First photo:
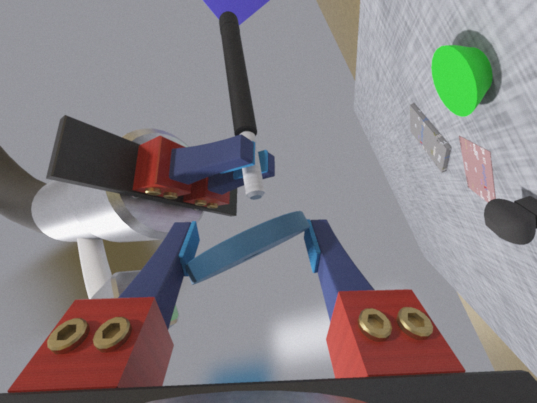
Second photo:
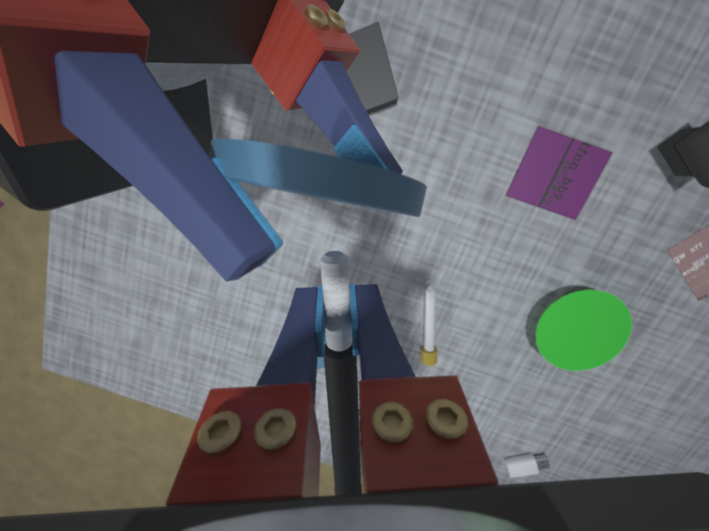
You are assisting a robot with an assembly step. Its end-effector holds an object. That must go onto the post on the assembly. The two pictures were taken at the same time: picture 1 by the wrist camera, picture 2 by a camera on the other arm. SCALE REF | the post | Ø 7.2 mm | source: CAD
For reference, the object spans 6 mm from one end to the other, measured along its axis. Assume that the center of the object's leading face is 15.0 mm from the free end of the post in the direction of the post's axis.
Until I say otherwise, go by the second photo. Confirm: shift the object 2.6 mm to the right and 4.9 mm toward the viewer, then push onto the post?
Not yet. That move goes the wrong way. Swing the object's back end 14 degrees to the left and 10 degrees toward the viewer, pivoting on its leading end. Move the object 2.6 mm to the right and 4.9 mm away from the viewer. Then push it straight on.
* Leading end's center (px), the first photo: [246, 239]
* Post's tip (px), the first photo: [255, 197]
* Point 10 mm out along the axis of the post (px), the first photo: [259, 223]
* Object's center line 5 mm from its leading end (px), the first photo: [252, 252]
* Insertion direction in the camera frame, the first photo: [-0.16, -0.93, 0.33]
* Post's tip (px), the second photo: [334, 253]
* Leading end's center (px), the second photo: [319, 197]
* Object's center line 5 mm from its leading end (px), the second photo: [323, 174]
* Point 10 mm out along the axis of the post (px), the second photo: [331, 214]
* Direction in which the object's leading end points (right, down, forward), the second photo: [-0.19, 0.97, 0.18]
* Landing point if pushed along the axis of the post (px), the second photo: [323, 261]
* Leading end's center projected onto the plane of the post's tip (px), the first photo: [241, 200]
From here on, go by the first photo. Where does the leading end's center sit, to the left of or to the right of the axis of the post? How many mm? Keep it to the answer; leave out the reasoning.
Left, 5.4 mm
